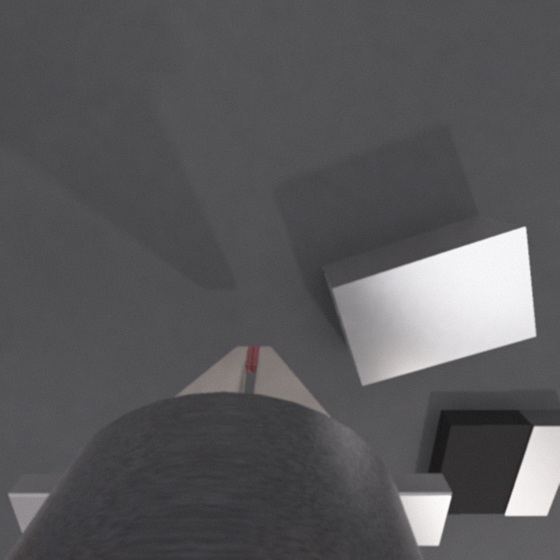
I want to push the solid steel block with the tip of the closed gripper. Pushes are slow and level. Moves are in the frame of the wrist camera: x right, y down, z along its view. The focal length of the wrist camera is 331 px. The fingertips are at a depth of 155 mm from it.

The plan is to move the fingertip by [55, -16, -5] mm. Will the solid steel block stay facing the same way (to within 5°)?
Yes.
